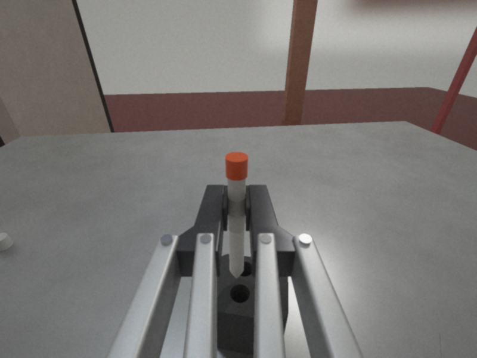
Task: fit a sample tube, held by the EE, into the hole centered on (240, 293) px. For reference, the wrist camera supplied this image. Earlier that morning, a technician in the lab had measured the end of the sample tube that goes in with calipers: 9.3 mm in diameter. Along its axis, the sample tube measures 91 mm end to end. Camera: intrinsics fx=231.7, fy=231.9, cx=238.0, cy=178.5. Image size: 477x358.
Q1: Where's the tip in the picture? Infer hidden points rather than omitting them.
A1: (236, 276)
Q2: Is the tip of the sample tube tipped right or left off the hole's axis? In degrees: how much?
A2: 0 deg
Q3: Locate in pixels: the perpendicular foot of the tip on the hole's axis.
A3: (240, 289)
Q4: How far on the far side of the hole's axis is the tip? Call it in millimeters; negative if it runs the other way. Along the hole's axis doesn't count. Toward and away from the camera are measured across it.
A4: +9
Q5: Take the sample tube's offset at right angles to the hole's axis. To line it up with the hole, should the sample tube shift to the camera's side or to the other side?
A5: the camera's side
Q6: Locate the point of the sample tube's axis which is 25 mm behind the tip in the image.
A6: (236, 251)
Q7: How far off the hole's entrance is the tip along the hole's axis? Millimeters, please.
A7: 4 mm
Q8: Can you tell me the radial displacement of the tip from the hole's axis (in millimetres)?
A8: 10
